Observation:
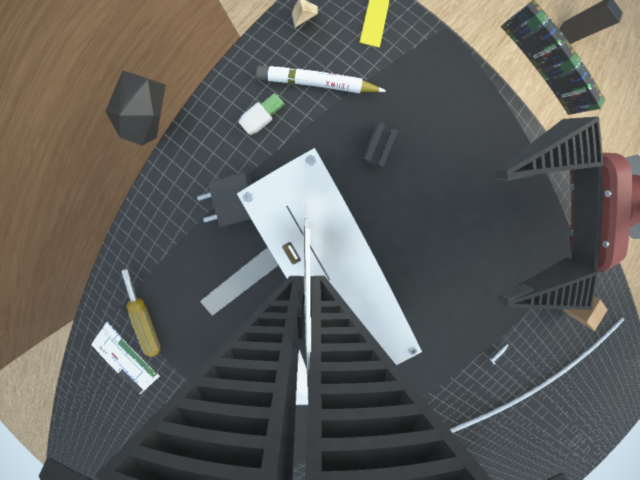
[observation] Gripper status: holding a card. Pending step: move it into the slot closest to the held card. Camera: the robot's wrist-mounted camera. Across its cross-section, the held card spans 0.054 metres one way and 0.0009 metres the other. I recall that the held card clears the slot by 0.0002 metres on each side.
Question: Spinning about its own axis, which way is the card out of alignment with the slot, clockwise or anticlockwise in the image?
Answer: It's out clockwise.
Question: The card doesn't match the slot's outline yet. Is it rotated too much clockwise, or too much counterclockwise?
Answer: It's rotated too much clockwise.
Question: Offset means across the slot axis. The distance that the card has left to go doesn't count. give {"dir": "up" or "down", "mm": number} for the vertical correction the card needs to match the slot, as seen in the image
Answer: {"dir": "down", "mm": 1}
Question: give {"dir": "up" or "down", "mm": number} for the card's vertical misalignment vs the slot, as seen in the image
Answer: {"dir": "up", "mm": 1}
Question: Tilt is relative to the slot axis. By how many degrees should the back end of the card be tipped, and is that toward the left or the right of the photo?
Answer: 3°, toward the left.
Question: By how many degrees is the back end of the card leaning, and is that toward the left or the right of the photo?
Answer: 3°, toward the right.
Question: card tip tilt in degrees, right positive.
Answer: -3
